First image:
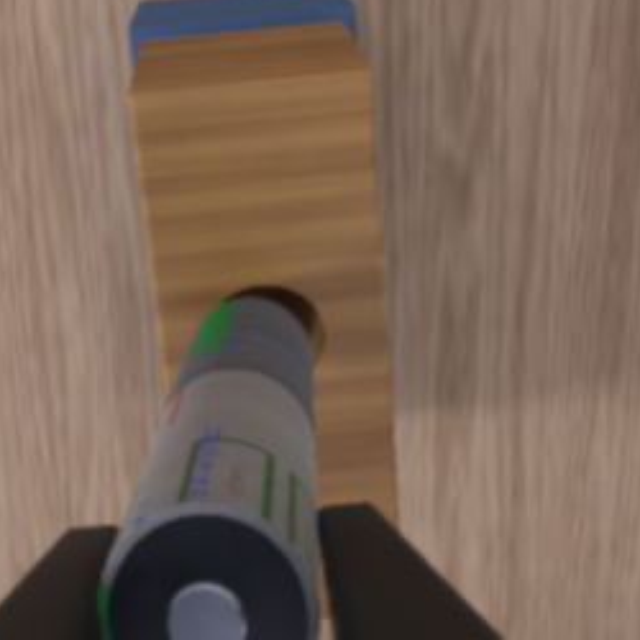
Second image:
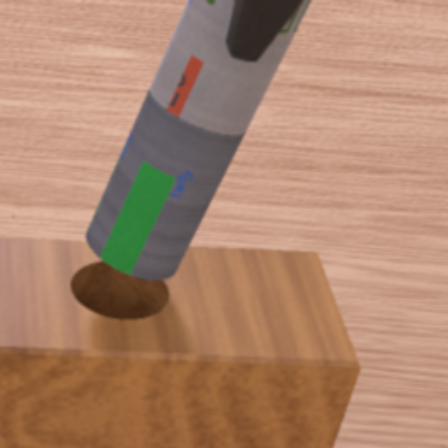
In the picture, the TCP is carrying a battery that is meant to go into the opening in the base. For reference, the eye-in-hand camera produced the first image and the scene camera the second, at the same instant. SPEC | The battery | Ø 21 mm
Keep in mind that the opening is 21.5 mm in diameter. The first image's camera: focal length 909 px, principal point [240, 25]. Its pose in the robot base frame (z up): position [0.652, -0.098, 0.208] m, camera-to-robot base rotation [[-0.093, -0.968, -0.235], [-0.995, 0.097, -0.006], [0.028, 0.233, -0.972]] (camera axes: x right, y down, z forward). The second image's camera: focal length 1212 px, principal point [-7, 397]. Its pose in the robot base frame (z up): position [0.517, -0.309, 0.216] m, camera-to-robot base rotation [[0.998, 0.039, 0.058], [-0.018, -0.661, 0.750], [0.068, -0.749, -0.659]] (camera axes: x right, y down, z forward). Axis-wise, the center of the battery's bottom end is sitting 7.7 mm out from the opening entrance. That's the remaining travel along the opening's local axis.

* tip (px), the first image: [250, 358]
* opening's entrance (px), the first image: [265, 339]
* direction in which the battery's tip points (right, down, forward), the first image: [0.07, 0.02, 1.00]
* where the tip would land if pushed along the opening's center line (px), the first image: [249, 333]
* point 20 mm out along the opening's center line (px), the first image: [272, 411]
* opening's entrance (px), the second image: [119, 289]
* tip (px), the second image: [130, 253]
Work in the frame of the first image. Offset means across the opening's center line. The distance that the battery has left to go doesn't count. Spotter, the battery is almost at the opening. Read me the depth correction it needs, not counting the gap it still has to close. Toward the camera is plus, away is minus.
-1.5 mm
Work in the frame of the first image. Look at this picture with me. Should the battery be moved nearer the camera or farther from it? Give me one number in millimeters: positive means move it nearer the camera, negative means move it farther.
-1.5 mm
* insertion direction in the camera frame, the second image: [-0.07, 0.75, 0.66]
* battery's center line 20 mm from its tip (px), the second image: [168, 172]
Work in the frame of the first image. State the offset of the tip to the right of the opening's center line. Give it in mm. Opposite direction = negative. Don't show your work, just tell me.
-2.8
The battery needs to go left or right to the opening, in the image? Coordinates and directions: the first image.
Right
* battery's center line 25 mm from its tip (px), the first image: [240, 419]
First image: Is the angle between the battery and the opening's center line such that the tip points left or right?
right
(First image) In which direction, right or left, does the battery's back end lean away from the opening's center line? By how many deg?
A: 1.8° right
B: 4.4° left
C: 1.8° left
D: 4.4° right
B
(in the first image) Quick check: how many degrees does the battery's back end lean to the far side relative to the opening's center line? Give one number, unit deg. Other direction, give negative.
-15.1
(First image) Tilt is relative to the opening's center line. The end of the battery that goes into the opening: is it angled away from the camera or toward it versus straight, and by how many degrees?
Away from the camera, 15.1°
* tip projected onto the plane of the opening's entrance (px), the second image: [125, 282]
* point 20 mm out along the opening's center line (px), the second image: [133, 210]
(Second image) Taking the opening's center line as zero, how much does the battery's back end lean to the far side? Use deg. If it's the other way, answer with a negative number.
7.2
